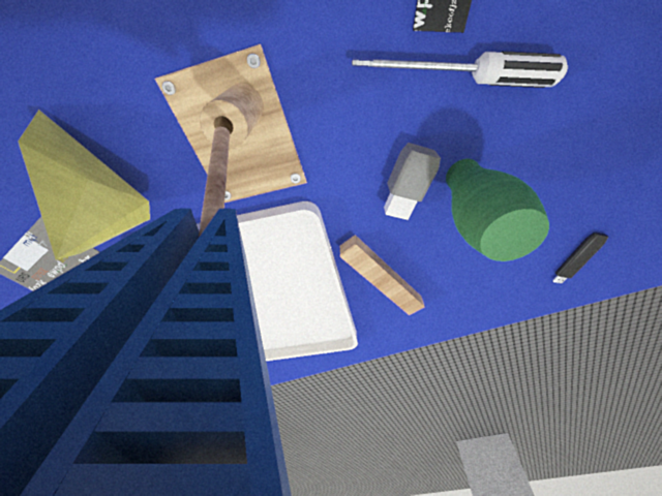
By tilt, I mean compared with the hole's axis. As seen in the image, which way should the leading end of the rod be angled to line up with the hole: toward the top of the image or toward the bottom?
bottom
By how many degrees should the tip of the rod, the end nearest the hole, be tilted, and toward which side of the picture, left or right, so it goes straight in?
10° to the right
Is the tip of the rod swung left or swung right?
It's swung left.
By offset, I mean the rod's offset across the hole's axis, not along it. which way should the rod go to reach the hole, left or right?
left
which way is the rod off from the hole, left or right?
right
